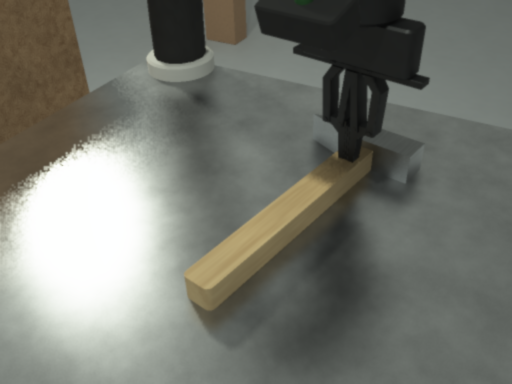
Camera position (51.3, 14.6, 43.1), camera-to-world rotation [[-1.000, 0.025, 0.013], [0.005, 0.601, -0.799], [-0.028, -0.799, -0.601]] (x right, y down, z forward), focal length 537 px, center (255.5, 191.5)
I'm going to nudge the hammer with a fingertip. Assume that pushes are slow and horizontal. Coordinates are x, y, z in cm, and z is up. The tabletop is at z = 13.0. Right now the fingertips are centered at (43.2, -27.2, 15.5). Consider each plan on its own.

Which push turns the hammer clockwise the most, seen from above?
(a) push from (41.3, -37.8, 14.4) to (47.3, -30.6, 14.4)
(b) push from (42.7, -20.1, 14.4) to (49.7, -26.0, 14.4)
(b)

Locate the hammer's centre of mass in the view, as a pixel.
(363, 154)

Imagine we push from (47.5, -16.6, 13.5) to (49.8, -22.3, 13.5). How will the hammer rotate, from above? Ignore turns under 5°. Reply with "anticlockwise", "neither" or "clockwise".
clockwise

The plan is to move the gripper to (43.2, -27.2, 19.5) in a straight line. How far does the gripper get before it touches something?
All the way

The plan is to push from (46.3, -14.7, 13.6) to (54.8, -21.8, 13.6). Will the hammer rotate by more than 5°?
Yes.
